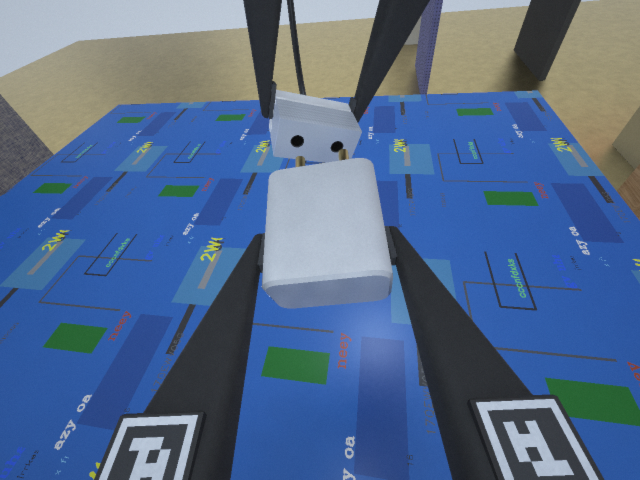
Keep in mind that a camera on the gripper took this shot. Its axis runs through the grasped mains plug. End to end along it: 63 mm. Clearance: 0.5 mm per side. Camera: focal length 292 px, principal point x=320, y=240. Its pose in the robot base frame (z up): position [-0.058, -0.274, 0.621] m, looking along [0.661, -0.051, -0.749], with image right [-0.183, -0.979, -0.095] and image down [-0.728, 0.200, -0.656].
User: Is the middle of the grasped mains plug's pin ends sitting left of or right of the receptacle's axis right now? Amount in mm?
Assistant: right, 0.1 mm

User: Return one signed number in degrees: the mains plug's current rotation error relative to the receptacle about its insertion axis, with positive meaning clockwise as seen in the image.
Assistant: -26

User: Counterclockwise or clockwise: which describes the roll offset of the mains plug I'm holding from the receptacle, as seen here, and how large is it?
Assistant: Counterclockwise, 26°.

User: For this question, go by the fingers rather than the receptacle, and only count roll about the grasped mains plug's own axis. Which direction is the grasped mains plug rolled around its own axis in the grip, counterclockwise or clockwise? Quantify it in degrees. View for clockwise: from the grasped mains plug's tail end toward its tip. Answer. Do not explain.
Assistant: counterclockwise, 7°

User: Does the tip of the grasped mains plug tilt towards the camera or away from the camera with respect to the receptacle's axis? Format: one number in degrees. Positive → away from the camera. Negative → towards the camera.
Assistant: -6

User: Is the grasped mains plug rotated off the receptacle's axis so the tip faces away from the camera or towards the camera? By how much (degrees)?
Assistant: towards, 6°

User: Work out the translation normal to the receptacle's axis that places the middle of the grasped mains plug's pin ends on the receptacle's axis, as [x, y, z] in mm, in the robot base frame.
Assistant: [0.0, 0.1, -0.1]

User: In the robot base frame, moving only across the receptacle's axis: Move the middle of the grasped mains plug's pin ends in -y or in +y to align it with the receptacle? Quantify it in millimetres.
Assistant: +y, 0.1 mm

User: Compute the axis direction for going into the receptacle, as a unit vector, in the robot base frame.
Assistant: [1.00, 0.00, 0.06]

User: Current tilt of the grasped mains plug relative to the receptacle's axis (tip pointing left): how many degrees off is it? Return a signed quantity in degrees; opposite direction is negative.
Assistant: -10

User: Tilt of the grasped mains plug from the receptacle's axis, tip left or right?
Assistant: right

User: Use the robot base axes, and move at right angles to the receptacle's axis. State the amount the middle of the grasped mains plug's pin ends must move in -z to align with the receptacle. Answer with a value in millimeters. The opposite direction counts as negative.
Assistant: 0.1

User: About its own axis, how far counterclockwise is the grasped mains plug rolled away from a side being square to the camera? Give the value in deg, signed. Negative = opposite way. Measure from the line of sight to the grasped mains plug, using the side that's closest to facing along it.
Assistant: 7

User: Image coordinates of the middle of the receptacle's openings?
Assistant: x=317, y=144

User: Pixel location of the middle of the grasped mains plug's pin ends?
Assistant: x=321, y=155

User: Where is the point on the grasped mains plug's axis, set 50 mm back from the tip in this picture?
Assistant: x=327, y=257

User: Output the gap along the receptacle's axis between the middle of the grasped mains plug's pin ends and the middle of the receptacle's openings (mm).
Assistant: 8.8 mm

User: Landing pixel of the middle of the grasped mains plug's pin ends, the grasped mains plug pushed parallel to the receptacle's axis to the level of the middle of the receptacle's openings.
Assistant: x=317, y=143

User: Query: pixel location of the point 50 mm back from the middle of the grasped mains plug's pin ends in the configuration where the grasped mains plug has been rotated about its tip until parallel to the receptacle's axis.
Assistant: x=350, y=244

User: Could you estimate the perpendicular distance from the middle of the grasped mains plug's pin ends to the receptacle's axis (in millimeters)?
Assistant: 0.1 mm
